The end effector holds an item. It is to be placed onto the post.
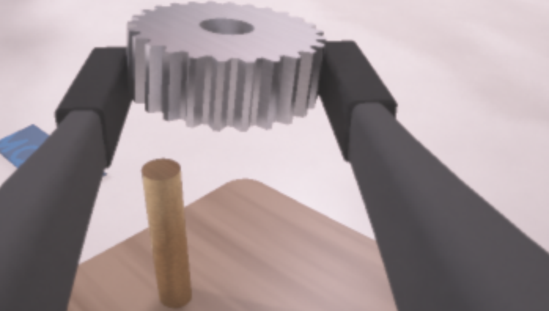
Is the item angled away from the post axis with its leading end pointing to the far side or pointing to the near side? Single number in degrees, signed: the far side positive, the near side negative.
-1
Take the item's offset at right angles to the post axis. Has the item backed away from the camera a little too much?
Yes
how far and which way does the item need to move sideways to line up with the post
14.7 mm left
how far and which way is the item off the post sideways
14.7 mm right
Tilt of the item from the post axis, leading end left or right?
left
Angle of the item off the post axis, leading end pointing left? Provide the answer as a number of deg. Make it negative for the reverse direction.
6
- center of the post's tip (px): (160, 169)
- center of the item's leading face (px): (222, 86)
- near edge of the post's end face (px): (160, 180)
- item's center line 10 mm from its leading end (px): (225, 42)
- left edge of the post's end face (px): (141, 170)
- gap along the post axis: 17.7 mm
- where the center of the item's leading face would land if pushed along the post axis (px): (224, 154)
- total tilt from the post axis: 6 degrees
